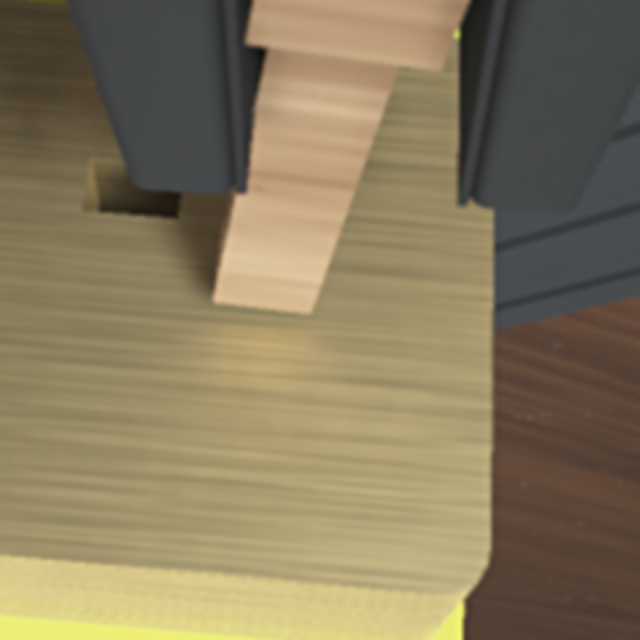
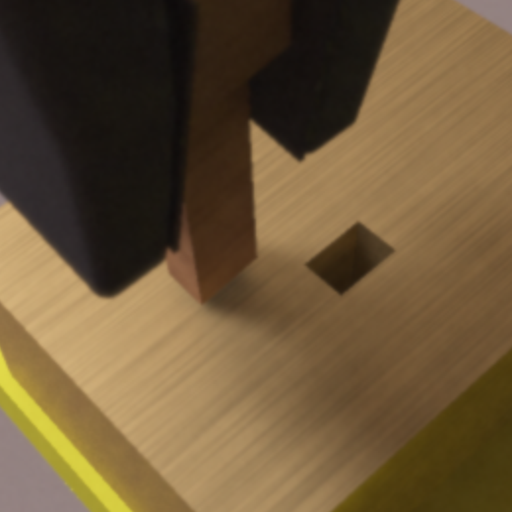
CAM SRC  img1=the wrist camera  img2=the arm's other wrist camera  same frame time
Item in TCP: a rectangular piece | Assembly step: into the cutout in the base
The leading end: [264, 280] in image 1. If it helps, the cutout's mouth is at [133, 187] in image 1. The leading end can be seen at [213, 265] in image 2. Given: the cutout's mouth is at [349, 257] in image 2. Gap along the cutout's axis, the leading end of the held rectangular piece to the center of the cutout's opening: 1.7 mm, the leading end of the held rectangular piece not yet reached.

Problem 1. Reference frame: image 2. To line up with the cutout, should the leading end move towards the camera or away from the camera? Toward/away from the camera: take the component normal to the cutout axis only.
away
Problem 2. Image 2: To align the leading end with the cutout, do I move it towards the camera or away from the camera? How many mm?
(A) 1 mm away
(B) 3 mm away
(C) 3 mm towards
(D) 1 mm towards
B
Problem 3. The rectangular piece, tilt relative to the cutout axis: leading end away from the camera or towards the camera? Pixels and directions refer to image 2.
away
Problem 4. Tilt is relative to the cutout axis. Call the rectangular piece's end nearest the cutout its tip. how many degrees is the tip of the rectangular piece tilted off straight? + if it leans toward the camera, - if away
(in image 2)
-7°
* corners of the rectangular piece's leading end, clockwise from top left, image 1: [218, 246], [314, 259], [310, 314], [212, 301]
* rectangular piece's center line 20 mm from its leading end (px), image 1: [300, 149]
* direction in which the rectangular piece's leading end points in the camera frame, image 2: [0.15, 0.46, 0.87]
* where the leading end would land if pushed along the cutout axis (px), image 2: [213, 274]
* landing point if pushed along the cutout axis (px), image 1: [263, 288]
